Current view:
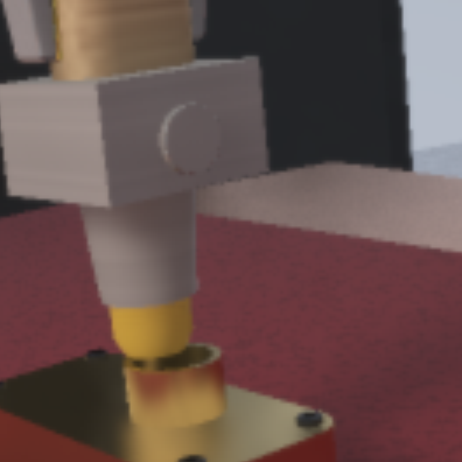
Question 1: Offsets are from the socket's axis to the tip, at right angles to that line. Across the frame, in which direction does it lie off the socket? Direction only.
left
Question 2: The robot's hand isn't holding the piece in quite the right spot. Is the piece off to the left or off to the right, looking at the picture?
It's off to the left.
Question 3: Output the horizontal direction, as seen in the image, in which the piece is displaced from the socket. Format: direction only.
left
